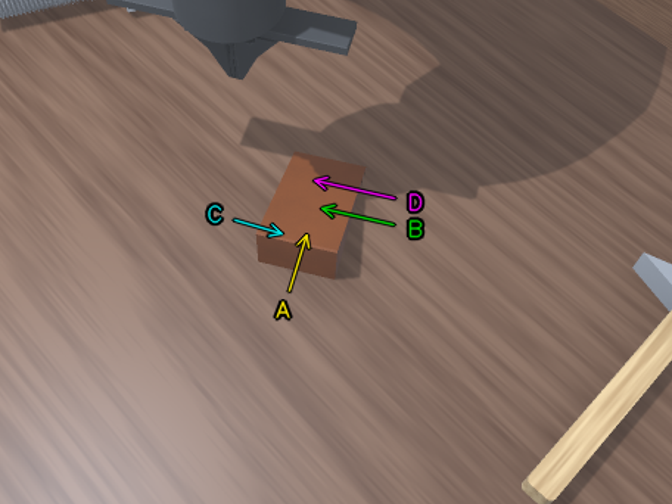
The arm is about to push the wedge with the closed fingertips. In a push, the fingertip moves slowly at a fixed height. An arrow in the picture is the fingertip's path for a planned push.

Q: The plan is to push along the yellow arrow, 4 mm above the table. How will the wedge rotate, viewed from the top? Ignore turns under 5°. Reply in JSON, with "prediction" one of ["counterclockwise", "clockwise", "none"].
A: {"prediction": "none"}
